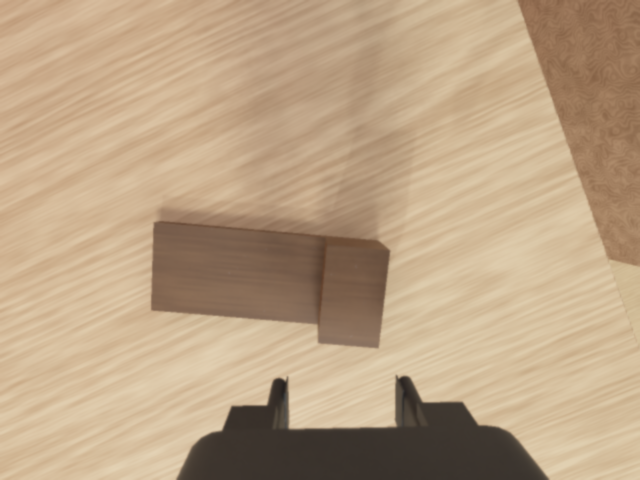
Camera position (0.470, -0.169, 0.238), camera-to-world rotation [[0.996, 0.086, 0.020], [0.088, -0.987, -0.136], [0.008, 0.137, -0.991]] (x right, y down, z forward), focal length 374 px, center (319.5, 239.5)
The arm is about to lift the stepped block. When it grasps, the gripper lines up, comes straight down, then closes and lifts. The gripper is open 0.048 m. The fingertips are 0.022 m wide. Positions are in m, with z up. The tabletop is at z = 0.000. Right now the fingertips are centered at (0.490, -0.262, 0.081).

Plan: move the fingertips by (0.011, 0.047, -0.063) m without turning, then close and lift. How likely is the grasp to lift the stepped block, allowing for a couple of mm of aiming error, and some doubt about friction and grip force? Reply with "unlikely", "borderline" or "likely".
borderline
